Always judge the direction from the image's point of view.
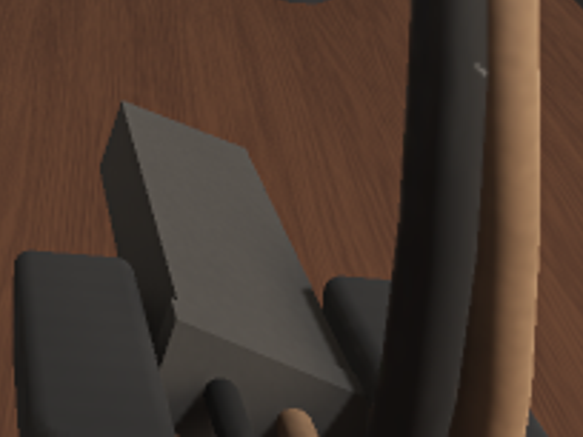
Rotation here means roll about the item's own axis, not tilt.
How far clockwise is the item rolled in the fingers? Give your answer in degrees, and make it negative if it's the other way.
17
